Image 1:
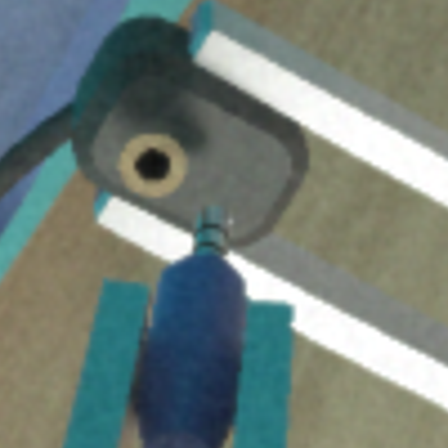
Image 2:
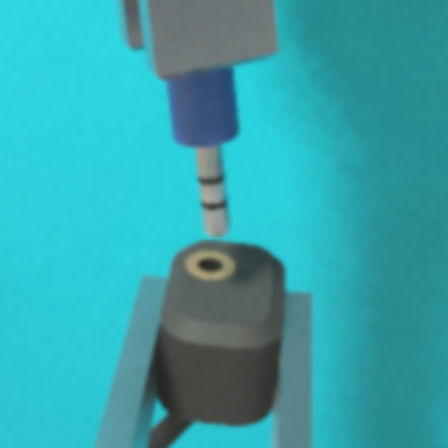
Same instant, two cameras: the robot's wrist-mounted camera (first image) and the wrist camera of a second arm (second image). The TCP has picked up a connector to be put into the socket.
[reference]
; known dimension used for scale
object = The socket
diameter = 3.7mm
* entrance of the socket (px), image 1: (152, 165)
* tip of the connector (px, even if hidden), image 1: (214, 218)
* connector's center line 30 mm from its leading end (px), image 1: (188, 391)
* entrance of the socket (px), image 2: (210, 265)
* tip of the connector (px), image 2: (218, 232)
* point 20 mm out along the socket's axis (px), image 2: (220, 138)
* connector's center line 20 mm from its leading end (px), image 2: (201, 88)
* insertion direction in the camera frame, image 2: [-0.11, 0.92, 0.37]
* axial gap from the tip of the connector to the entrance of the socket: 9.4 mm
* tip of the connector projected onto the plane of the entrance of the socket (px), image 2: (213, 291)
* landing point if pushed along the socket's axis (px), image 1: (208, 184)

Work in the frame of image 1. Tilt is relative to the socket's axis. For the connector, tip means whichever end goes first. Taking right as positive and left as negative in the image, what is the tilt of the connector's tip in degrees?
8.6°

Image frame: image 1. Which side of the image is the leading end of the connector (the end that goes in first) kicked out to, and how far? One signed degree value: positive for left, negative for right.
-8.6°

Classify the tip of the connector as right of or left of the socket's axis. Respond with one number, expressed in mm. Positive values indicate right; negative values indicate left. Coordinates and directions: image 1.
5.5

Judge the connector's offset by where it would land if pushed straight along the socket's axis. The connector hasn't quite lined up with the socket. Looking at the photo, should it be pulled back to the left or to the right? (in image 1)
It should be pulled back to the left.

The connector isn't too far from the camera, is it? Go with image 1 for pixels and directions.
Yes, it is.

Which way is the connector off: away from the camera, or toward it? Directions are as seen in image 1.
away

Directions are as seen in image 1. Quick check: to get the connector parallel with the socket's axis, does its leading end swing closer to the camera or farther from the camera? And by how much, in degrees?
farther, 6.5°

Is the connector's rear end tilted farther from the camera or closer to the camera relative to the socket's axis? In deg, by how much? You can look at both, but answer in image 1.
farther, 6.5°
